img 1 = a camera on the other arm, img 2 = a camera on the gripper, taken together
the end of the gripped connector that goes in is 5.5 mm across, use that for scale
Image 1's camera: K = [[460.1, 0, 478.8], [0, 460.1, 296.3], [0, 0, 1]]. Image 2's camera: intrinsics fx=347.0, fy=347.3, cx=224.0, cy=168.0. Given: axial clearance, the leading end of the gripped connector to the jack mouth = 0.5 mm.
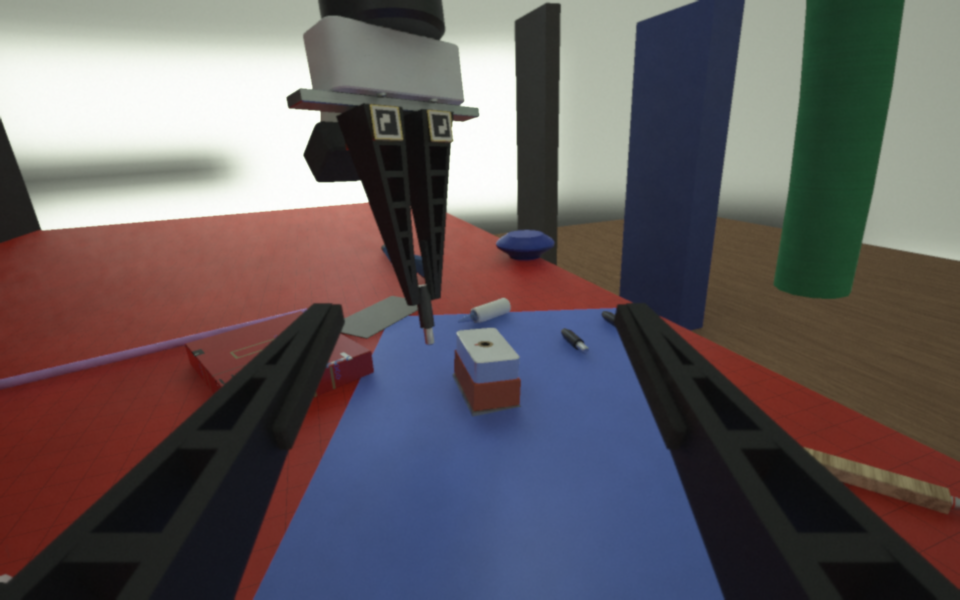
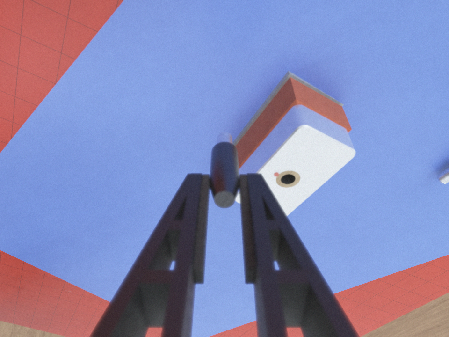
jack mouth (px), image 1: [485, 344]
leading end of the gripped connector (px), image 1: [430, 344]
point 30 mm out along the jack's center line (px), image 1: [486, 297]
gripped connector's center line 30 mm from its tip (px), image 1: [423, 295]
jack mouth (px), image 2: [288, 179]
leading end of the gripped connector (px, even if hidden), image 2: [224, 137]
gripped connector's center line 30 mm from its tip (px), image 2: [224, 187]
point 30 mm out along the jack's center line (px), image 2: [299, 243]
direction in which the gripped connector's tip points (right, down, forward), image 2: [0.00, -0.54, 0.84]
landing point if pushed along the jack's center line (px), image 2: [224, 136]
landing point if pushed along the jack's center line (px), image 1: [430, 345]

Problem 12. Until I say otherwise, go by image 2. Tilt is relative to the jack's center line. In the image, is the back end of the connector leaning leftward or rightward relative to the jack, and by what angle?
Rightward, 2°

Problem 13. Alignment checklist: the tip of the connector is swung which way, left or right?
left

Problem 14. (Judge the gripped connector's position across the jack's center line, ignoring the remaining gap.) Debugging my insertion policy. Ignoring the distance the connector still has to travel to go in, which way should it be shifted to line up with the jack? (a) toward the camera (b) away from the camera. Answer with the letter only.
b

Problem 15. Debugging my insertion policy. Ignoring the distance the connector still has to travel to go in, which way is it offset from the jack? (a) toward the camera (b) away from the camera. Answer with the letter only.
a

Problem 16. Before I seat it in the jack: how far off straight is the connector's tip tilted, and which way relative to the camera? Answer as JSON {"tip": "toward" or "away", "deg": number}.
{"tip": "away", "deg": 11}

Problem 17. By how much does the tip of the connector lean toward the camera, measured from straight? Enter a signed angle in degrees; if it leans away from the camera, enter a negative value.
-11°

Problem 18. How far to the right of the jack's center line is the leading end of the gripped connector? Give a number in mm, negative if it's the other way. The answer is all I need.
-22

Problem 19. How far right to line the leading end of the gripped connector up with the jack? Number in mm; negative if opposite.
22

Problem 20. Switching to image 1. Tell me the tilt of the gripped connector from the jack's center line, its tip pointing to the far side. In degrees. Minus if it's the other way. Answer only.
-8
